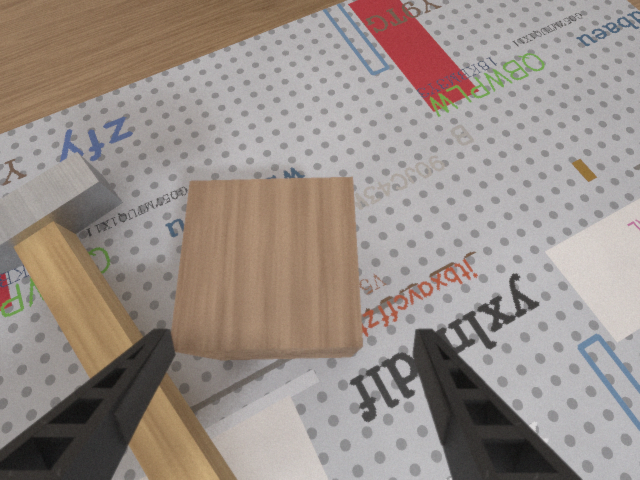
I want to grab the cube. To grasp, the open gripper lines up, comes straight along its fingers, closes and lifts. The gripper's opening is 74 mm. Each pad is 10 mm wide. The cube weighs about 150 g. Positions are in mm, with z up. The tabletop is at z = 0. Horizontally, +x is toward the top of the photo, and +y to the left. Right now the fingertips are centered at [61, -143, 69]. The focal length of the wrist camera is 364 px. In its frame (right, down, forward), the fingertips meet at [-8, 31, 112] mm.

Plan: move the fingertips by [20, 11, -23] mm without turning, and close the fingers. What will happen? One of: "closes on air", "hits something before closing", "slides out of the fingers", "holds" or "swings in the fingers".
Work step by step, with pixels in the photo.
Open fingertips: [175, 293] and [366, 293]
Their height above the table: 46 mm
Way in: clear.
The fingers overlap it by 28 mm from their tips.
Width at the pads: 62 mm
Once gripped, the pads press on it head-on.
Weight: about 150 g
Center of mass: [279, 279]
The pads can hold that.
Answer: holds

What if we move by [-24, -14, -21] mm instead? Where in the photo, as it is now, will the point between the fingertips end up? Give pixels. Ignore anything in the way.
[338, 420]

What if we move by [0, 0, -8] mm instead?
[294, 344]

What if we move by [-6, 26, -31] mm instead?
[230, 366]
